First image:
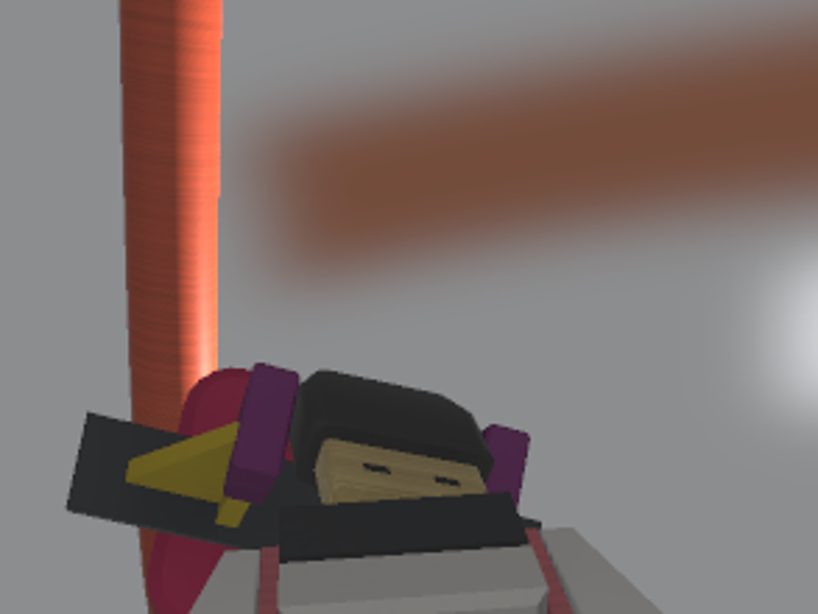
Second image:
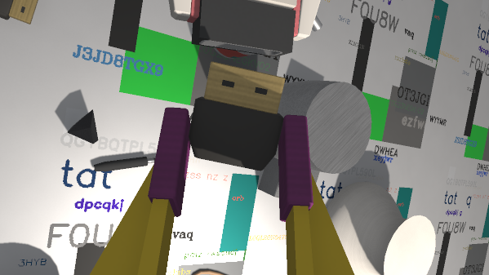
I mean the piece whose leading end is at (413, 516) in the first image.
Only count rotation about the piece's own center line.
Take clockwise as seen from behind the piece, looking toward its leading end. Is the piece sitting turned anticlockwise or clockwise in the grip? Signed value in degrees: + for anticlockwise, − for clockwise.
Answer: 1
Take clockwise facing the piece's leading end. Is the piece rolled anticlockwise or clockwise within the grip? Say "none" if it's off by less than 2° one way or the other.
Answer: none
